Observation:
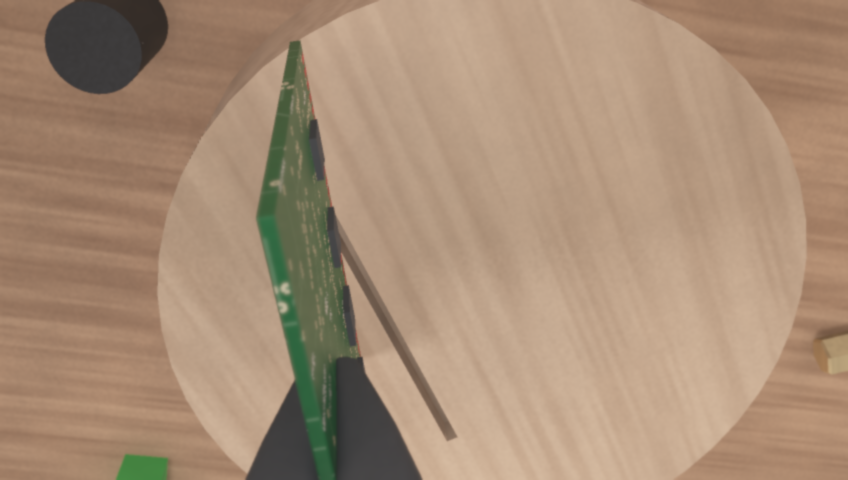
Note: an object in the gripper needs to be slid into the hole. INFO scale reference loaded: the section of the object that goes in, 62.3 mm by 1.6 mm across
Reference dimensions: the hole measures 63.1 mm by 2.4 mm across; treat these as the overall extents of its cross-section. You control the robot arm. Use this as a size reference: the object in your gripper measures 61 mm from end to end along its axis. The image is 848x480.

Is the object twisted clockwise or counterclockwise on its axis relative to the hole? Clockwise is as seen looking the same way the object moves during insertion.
clockwise
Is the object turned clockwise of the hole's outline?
Yes.
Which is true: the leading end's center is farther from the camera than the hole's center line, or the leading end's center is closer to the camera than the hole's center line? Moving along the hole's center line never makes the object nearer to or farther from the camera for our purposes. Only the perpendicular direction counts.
closer
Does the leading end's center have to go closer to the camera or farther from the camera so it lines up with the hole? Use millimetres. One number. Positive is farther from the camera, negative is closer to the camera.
+22.2
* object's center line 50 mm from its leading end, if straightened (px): (318, 416)
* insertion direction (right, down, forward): [-0.08, -0.44, 0.90]
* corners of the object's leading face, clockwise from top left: (291, 48), (301, 46), (363, 369), (355, 371)
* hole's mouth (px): (386, 320)
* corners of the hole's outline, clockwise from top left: (301, 182), (314, 176), (457, 436), (446, 440)
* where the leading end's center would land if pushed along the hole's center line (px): (332, 211)
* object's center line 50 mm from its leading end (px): (330, 420)
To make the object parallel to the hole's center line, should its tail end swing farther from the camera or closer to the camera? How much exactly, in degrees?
closer, 1°
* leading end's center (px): (331, 225)
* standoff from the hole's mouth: 5.6 mm
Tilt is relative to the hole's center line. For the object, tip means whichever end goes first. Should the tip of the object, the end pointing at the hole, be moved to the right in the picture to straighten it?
Yes
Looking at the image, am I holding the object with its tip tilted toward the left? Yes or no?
Yes
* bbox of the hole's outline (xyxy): [301, 176, 457, 440]
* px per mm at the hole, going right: 5.4
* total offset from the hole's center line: 24.1 mm
